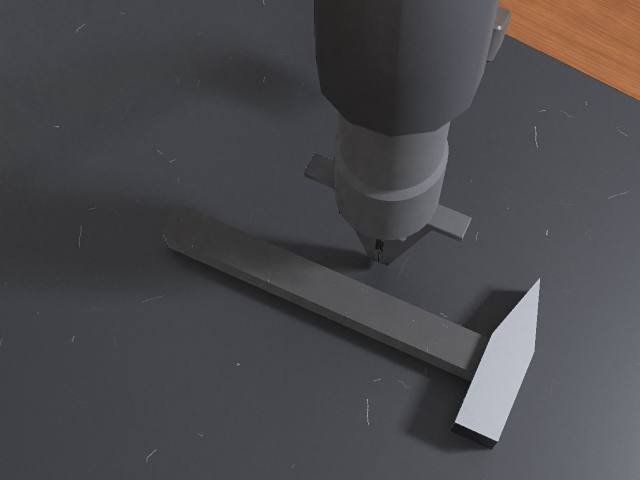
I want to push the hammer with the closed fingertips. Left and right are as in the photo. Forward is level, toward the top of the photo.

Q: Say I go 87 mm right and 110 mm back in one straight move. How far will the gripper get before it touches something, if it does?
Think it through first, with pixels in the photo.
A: Path of the gripper's tip: (380, 257) to (534, 431)
Height above the table: 9 mm to 9 mm
After 46 mm, a finger hits the hammer at (439, 316).
Answer: About 46 mm
